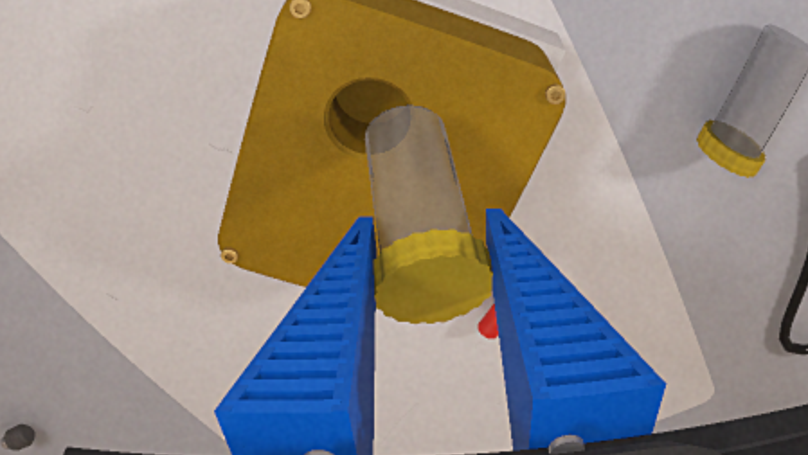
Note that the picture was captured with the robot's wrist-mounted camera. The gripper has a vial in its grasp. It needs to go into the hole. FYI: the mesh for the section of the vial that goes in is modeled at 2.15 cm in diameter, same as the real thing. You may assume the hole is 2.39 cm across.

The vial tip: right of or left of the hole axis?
Right
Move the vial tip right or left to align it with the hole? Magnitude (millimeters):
Left, 9.9 mm
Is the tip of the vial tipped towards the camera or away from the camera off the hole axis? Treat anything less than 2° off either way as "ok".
Towards
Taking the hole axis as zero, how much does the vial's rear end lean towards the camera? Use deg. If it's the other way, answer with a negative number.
-16
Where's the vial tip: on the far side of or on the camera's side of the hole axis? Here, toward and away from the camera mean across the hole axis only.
Camera's side
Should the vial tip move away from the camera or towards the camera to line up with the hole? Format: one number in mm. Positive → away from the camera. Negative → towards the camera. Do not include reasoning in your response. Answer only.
3.8
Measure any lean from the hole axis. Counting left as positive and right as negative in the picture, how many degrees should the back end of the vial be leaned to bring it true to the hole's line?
8°
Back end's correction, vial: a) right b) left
b
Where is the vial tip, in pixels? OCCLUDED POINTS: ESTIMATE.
[404, 133]
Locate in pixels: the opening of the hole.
[369, 120]
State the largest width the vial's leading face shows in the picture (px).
72 px
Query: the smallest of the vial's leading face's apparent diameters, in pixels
52 px
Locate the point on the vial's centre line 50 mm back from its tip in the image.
[435, 291]
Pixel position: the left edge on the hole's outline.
[328, 118]
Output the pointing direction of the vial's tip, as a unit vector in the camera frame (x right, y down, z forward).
[-0.13, -0.69, 0.71]
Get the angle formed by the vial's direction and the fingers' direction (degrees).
18°
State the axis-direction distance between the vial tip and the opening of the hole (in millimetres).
15.0 mm
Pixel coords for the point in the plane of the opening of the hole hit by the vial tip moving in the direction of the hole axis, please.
[404, 109]
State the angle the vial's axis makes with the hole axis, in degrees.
18°
